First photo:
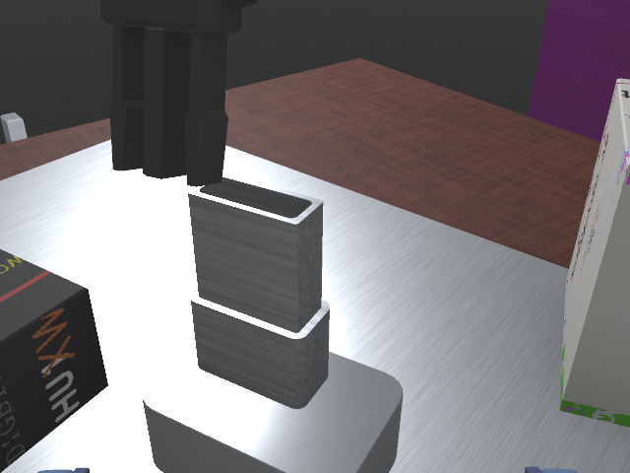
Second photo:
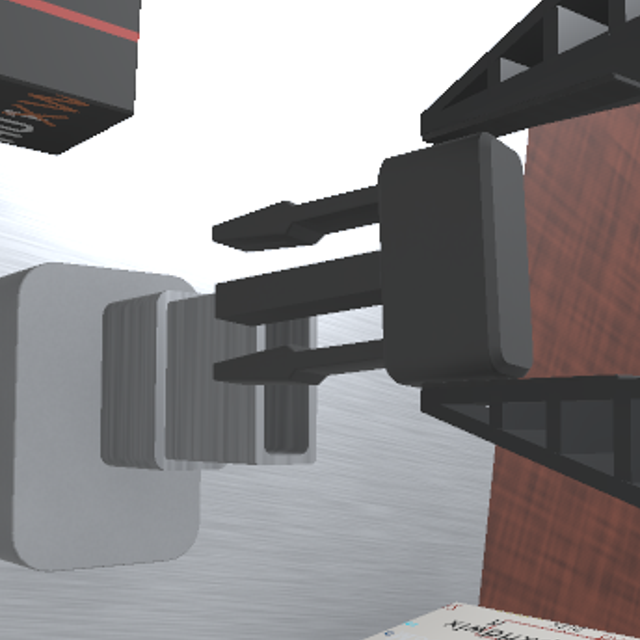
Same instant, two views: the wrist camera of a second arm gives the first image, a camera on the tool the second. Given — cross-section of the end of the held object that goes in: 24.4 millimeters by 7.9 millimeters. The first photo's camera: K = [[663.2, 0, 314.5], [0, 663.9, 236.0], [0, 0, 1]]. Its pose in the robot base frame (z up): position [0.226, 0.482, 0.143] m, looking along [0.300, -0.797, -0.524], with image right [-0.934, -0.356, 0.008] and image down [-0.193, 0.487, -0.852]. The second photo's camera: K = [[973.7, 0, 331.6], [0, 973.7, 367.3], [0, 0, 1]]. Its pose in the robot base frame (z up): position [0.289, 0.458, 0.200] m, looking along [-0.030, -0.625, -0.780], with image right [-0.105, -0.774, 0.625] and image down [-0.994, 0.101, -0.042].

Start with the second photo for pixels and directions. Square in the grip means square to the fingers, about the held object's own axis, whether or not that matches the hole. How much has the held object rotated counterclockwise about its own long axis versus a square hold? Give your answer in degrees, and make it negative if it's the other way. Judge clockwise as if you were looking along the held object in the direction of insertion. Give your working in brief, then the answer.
Across its leading end, its midline runs from (230, 231) to (231, 383)
Square in the fingers, that would run from (227, 230) to (234, 383)
So it's rolled about 3° clockwise
=> -3
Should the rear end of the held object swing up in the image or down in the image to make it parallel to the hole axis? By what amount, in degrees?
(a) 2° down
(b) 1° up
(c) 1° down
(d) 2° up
a
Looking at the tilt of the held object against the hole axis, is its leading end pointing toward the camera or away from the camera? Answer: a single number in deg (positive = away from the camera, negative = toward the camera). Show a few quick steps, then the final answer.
Leading end at (231, 306)
30 mm back along its center line: (415, 271)
If it were straight, that would be at (370, 282)
The difference has a component of 53.3 px away from the camera
At about 6.11 px/mm, that's 53.3 / 6.11 = 8.7 mm
Its rear end leans asin(8.7 / 30) = 17° that way, so its leading end points toward the camera
=> -17
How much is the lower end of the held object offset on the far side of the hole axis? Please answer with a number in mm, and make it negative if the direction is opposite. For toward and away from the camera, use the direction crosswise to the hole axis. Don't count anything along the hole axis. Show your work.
The second photo: leading end at (231, 306), hole at (287, 375)
The first photo: leading end at (166, 175), hole at (254, 196)
Let g be the gap along the axis, d the offset away from the second photo's camera, and s the offset downward in the second photo
s ≈ -11.2 mm
In the second photo it looks -7.3 mm out along the axis: 0.59 g + 0.81 d + 0.05 s = -7.3
In the first photo it looks 4.8 mm out along the axis: 0.88 g + 0.42 d - 0.21 s = 4.8
Solving: g = 10.4 mm, d = -15.9 mm
=> -15.9
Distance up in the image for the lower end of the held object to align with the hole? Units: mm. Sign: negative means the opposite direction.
-11.2
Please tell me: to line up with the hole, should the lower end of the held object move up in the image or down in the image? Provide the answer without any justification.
Down
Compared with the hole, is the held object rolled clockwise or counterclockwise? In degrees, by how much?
Clockwise, 3°
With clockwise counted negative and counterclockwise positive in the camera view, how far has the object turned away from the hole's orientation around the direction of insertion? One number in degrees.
-3°
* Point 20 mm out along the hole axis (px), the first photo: (250, 109)
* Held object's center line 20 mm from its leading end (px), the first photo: (168, 71)
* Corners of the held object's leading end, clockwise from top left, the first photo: (111, 169), (140, 165), (222, 182), (195, 187)
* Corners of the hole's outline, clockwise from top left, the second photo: (265, 294), (309, 299), (308, 454), (263, 455)
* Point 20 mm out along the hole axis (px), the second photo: (369, 370)
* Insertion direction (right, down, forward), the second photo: [-0.62, 0.04, 0.78]
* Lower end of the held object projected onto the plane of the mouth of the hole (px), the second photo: (193, 312)
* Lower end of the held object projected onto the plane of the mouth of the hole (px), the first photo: (172, 221)
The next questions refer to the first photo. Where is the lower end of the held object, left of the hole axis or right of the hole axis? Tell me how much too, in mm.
Left, 17.7 mm
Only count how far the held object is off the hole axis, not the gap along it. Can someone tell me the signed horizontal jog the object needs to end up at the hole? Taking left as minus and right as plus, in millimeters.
+17.7 mm
